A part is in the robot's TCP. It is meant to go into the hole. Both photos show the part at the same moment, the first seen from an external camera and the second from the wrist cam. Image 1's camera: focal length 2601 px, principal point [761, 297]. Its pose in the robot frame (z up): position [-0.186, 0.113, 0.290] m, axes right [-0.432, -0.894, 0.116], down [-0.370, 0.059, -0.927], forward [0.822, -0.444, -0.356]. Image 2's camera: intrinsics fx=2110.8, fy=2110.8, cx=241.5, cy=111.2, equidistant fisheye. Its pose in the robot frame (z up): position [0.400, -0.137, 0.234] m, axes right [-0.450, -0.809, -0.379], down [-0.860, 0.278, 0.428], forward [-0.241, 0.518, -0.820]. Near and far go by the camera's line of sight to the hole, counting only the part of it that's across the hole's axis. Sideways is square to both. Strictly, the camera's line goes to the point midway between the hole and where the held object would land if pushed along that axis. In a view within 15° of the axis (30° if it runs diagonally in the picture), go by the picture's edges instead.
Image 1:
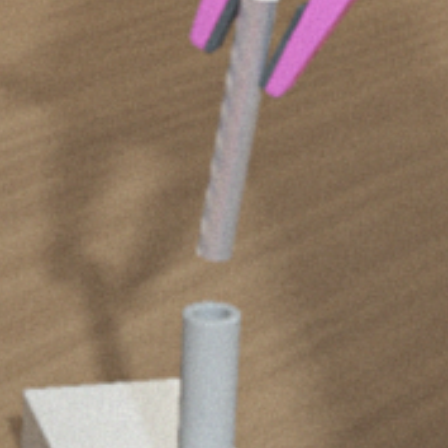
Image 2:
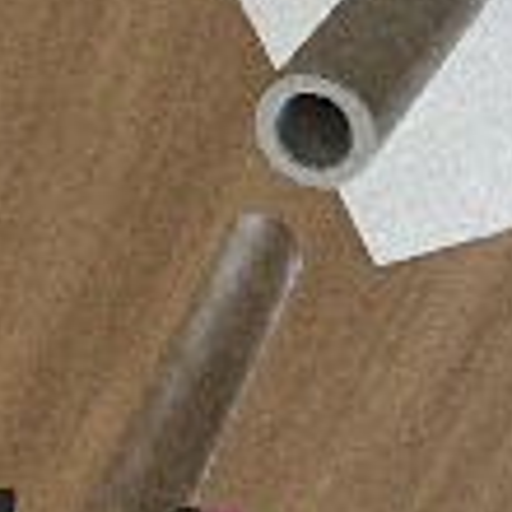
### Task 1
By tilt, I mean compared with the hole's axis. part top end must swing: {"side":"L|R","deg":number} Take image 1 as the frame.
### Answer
{"side":"L","deg":7}
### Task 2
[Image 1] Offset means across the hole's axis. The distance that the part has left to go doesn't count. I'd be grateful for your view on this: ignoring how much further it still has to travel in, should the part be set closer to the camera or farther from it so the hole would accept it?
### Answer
farther
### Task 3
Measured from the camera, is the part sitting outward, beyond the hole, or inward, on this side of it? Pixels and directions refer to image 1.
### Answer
Inward
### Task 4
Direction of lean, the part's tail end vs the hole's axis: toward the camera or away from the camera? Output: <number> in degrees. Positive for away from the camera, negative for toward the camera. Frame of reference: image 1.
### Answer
-3
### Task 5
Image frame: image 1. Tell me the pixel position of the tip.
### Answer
[213, 253]
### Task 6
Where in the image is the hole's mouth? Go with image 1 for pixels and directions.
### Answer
[211, 312]
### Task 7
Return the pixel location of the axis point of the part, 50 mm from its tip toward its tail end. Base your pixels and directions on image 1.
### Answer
[251, 41]
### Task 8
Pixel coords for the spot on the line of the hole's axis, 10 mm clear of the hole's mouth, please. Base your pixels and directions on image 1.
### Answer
[213, 270]
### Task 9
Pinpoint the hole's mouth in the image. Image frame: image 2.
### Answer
[312, 131]
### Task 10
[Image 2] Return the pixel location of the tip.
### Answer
[261, 250]
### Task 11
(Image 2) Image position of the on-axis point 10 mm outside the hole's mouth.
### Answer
[274, 177]
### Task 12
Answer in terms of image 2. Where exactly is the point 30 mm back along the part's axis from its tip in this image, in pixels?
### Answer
[168, 444]
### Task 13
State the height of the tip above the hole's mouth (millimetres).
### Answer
16 mm
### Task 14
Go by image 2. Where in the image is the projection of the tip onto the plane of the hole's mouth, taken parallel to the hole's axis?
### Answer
[321, 172]
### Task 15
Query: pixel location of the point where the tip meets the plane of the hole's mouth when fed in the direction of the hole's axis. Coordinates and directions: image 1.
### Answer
[211, 319]
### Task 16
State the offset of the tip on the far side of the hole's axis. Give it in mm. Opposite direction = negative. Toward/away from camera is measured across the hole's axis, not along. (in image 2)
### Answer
3
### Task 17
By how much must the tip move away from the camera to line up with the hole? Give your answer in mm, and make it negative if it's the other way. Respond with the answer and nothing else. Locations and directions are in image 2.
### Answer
-3
